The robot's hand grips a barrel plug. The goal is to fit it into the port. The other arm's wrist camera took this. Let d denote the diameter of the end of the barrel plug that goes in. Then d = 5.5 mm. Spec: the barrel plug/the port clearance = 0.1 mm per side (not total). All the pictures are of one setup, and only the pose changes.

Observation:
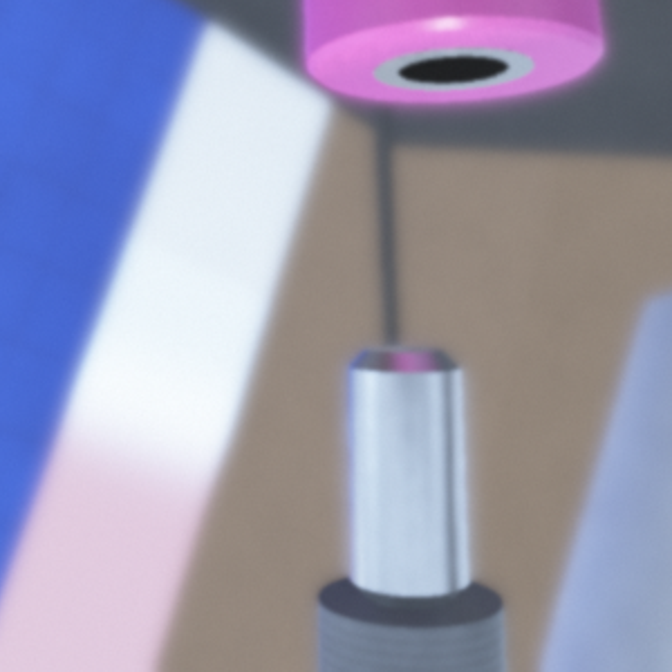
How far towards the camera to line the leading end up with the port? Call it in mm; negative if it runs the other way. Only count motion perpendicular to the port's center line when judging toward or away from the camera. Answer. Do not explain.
0.1
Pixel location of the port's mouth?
[453, 69]

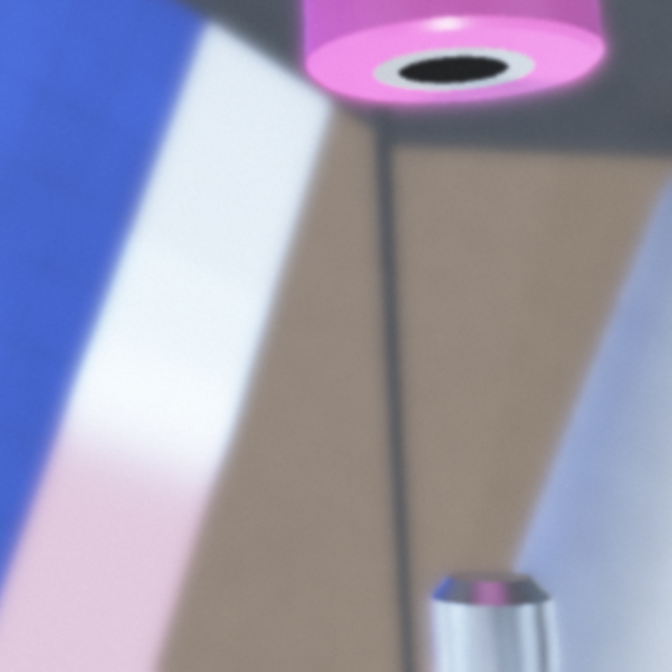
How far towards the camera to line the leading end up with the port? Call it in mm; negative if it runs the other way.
0.0
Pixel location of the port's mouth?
[453, 69]

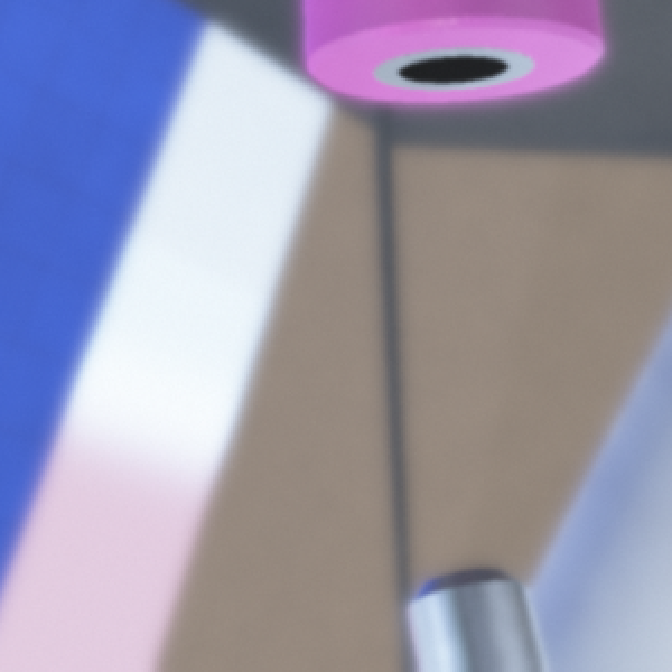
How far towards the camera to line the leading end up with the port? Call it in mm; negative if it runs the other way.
-0.3
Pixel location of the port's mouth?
[453, 69]

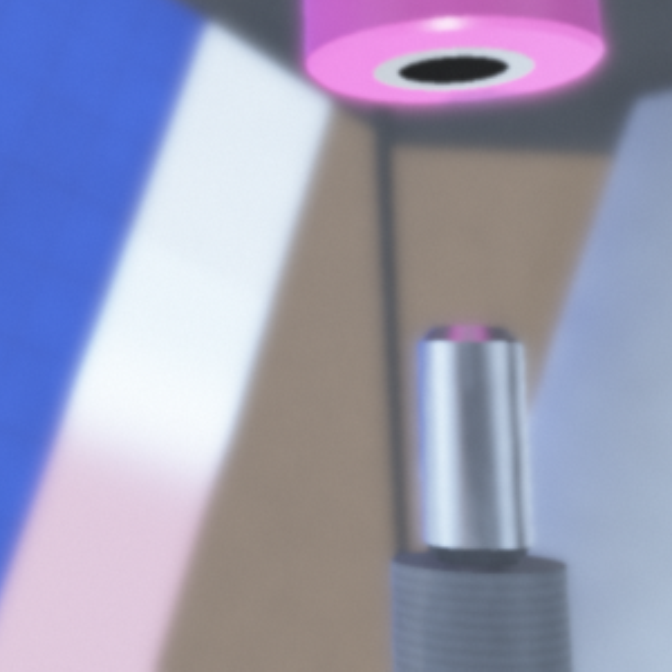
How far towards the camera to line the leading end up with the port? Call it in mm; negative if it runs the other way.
5.1
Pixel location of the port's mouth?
[453, 69]

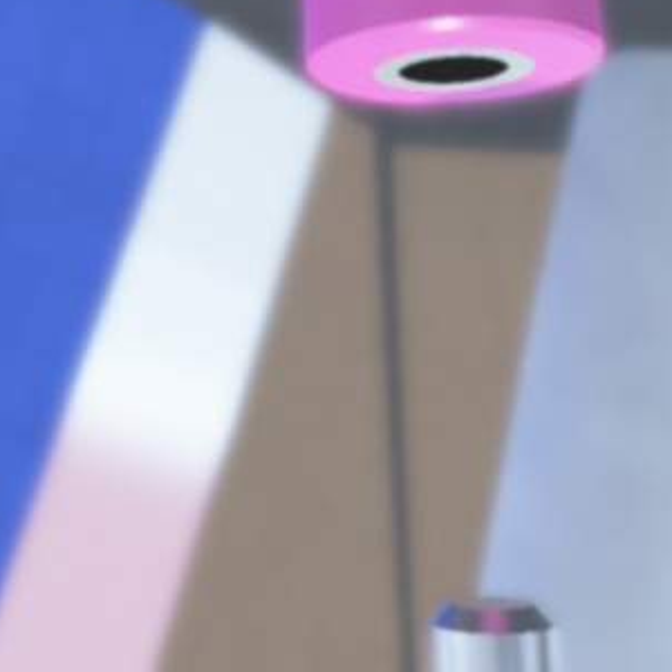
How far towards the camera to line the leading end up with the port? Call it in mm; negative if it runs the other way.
0.0
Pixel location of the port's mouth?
[453, 69]
